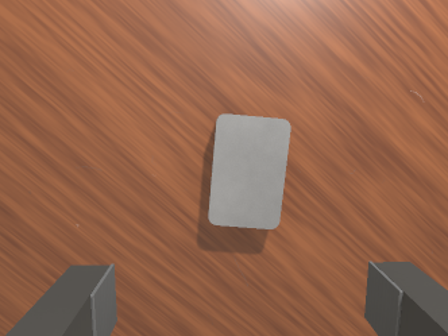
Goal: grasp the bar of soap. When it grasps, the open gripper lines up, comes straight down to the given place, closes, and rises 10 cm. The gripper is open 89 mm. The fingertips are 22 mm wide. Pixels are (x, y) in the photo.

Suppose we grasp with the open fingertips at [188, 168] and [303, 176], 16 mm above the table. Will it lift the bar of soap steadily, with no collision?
Yes.
